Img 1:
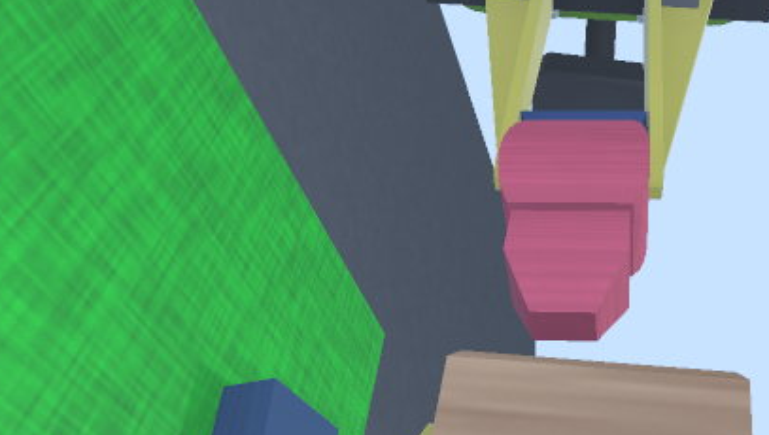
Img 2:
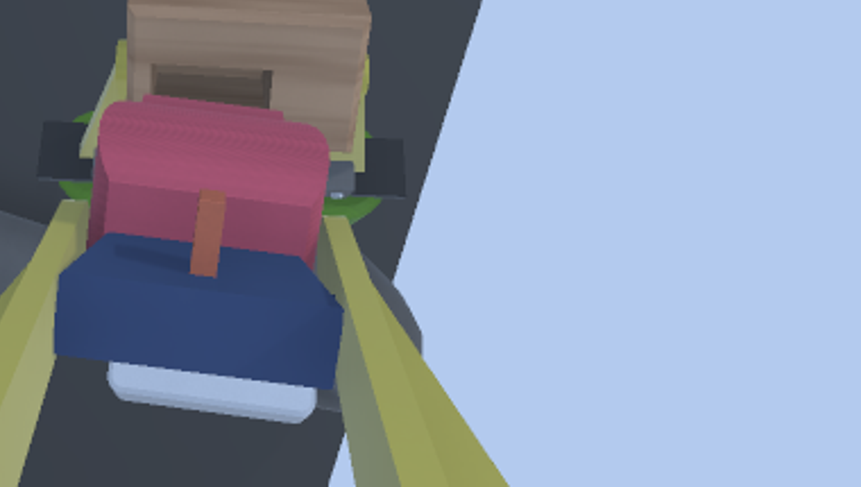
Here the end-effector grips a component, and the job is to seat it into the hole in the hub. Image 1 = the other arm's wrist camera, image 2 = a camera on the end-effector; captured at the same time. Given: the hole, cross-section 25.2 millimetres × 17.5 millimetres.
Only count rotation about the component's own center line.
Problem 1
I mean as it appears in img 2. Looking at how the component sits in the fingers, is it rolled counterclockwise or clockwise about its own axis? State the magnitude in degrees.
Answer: Clockwise, 4 degrees

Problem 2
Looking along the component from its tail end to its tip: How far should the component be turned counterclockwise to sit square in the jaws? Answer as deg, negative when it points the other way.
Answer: +4

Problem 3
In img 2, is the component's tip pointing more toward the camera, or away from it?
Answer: Away
